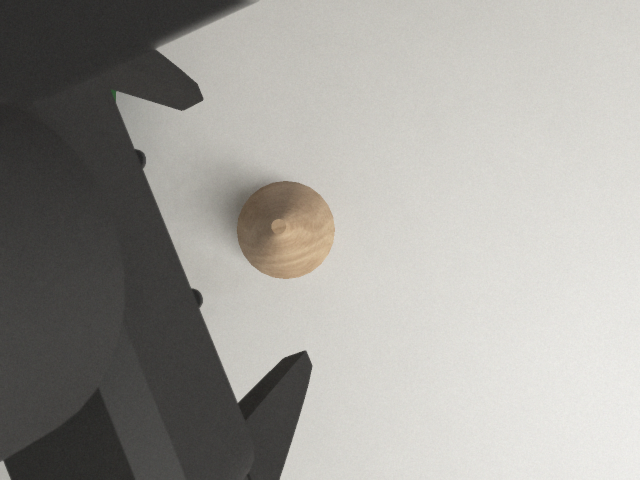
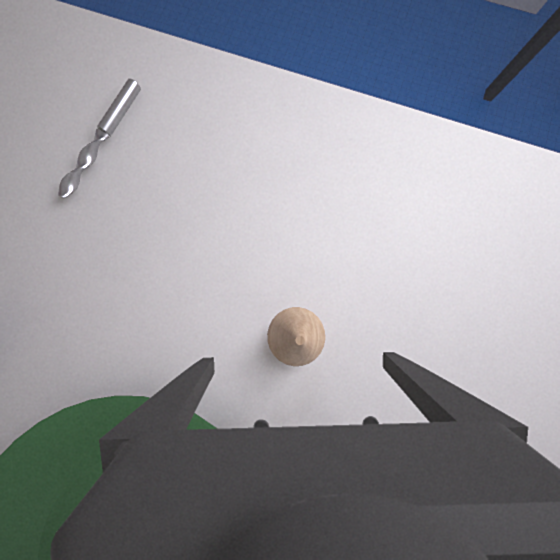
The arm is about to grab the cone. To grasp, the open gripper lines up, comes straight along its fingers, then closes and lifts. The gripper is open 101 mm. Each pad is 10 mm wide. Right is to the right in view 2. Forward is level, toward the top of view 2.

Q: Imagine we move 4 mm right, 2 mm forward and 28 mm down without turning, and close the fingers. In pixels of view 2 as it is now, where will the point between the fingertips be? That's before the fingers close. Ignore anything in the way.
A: [302, 352]

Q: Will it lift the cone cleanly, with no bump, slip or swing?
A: No.

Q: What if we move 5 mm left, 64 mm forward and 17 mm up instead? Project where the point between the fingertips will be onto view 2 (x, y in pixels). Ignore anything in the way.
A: [289, 252]

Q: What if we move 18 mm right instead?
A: [328, 362]

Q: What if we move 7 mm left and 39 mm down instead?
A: [286, 353]

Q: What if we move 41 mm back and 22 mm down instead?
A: [297, 421]
